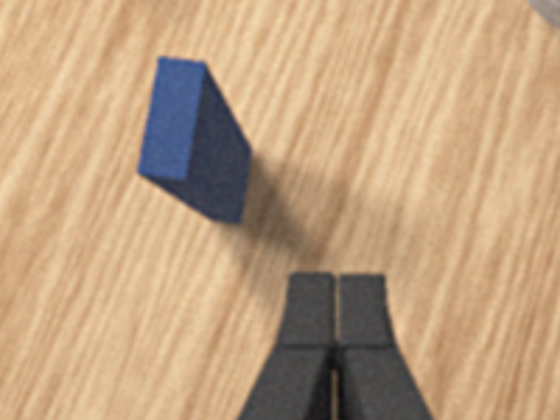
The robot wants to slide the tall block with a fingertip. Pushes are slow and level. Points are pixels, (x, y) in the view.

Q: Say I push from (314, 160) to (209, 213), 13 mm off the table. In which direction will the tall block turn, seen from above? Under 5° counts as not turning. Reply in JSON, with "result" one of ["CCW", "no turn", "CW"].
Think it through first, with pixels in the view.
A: In the view, it goes mostly left.
The center of mass is at (208, 158). Projected to the push's height, it's at (227, 179).
The push's line passes below the center of mass.
Pushing left, below the center of mass, turns it clockwise.
Answer: {"result": "CW"}
